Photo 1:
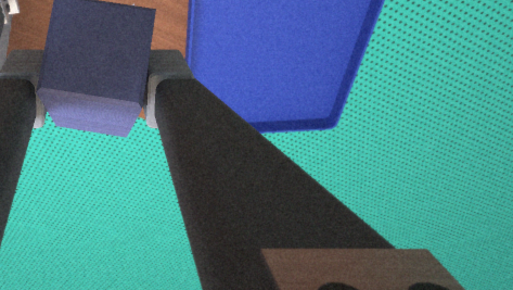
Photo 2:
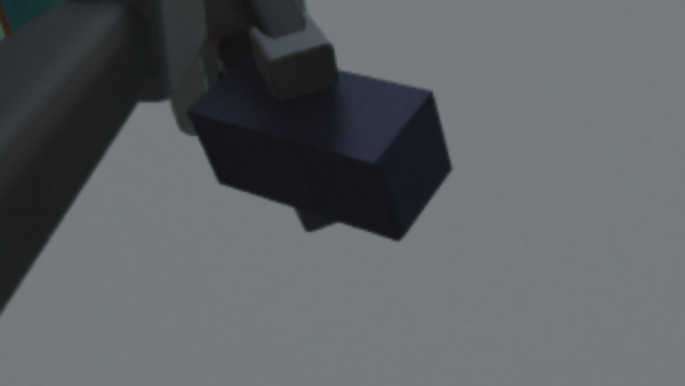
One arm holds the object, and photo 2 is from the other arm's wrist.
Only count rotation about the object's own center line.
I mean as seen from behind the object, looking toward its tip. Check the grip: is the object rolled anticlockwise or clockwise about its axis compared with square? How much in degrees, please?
clockwise, 9°

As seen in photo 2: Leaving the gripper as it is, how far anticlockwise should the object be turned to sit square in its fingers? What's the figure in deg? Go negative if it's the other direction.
-9
